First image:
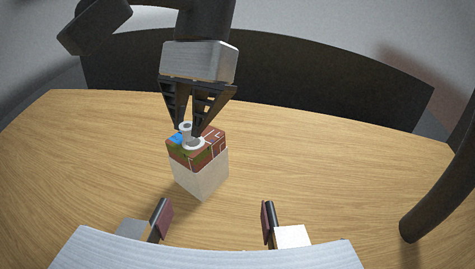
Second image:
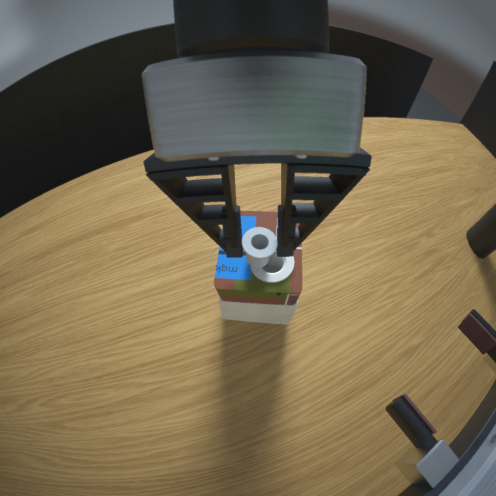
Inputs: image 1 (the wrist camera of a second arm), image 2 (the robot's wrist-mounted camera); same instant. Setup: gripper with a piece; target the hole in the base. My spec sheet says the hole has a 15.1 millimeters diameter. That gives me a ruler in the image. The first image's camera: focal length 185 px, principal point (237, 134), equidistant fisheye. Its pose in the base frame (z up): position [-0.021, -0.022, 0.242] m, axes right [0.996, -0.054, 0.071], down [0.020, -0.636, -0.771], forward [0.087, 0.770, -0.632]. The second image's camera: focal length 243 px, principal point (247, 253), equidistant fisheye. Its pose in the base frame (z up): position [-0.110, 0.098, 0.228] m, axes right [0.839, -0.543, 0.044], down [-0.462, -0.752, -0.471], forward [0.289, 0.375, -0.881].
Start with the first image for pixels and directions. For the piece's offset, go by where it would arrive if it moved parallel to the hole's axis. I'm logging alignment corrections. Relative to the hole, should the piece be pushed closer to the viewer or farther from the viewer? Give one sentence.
It should be pushed closer to the viewer.

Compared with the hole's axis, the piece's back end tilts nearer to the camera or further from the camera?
Nearer

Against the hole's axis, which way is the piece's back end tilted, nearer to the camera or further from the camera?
Nearer
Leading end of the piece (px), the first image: (188, 137)
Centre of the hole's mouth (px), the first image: (193, 142)
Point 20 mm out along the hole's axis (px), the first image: (190, 128)
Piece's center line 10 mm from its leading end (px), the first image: (187, 131)
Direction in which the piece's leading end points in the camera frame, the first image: [-0.05, 0.78, 0.62]
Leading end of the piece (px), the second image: (257, 257)
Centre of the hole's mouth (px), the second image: (272, 261)
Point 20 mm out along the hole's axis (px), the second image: (273, 244)
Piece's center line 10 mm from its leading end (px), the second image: (258, 249)
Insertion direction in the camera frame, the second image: [0.05, 0.48, 0.88]
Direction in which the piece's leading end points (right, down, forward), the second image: [-0.02, 0.47, 0.88]
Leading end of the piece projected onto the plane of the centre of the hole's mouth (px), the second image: (257, 258)
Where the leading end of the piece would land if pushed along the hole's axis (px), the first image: (188, 138)
